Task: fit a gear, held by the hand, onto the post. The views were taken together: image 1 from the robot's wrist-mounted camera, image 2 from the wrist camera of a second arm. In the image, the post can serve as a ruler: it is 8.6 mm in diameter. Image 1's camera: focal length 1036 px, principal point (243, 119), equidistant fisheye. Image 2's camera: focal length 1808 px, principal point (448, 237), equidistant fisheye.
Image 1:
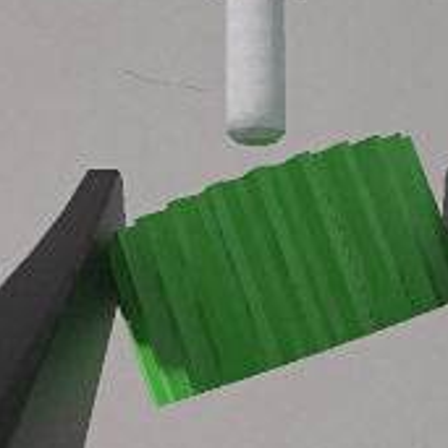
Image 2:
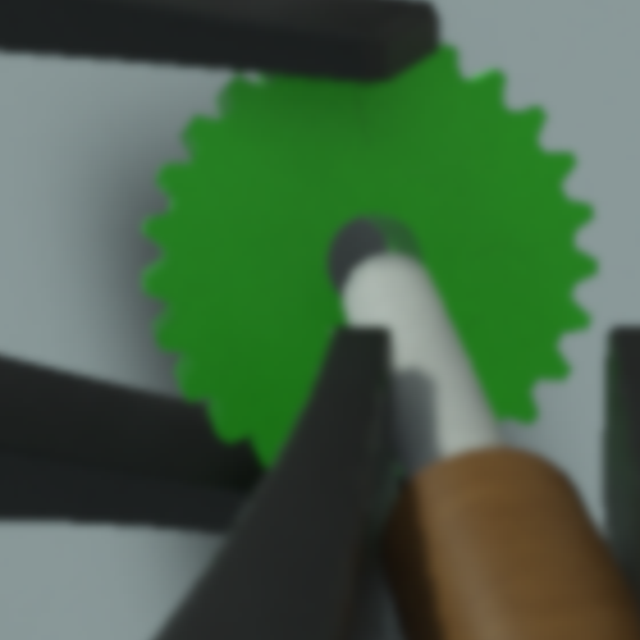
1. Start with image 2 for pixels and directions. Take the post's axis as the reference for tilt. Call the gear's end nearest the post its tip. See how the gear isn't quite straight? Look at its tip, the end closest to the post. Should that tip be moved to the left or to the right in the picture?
Left
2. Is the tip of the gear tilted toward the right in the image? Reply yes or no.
yes
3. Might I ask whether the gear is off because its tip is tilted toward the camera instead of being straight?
Yes
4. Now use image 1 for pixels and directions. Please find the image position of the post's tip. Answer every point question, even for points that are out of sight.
(256, 141)
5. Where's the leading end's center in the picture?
(257, 198)
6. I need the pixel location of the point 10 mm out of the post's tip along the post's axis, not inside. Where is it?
(256, 210)
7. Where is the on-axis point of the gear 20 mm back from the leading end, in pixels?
(305, 330)
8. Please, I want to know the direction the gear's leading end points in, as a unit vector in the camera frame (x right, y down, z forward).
[-0.33, -0.92, 0.22]
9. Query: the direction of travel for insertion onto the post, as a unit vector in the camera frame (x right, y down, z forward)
[0.00, -0.98, 0.21]
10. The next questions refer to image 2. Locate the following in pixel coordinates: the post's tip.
(386, 290)
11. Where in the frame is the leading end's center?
(374, 262)
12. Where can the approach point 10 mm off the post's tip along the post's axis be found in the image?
(372, 254)
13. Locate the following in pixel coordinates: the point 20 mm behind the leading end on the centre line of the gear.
(350, 257)
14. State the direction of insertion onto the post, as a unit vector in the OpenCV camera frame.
[0.18, 0.34, -0.92]
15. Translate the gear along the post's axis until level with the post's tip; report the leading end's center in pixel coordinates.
(386, 292)
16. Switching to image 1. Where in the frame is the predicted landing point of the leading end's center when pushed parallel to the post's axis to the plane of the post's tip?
(257, 141)
